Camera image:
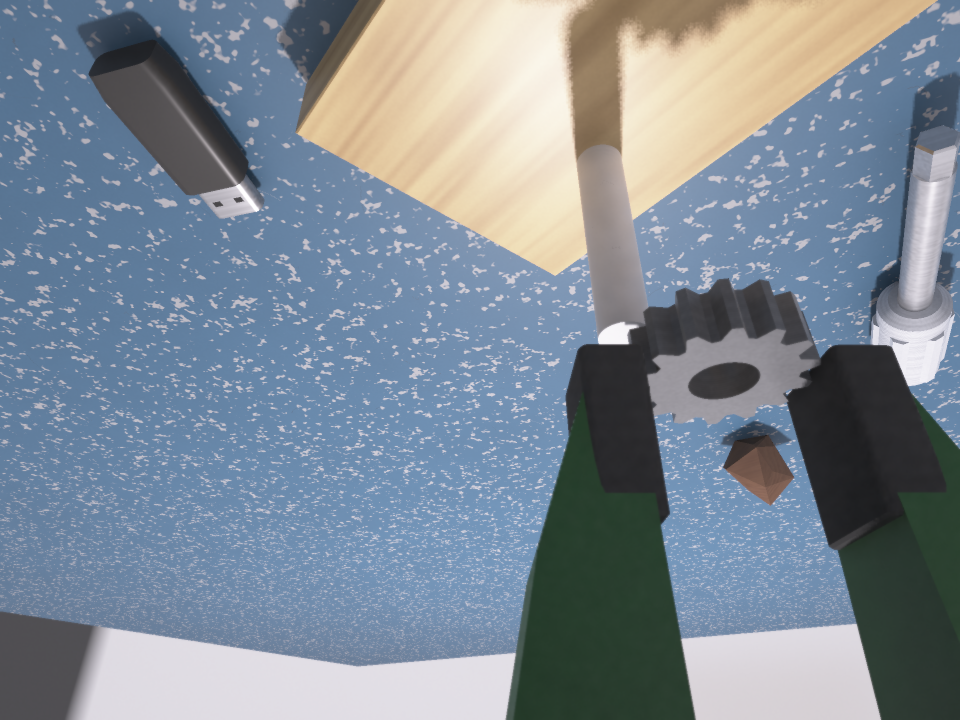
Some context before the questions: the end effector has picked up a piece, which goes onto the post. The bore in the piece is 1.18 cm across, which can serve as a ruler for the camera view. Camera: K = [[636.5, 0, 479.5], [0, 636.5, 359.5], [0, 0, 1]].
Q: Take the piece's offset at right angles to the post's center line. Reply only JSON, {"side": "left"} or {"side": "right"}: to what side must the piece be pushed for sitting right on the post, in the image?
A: {"side": "left"}

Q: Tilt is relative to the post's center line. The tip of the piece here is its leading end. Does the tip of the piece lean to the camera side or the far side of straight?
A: It leans to the far side, by 3°.

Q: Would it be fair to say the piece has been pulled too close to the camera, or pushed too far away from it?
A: pulled
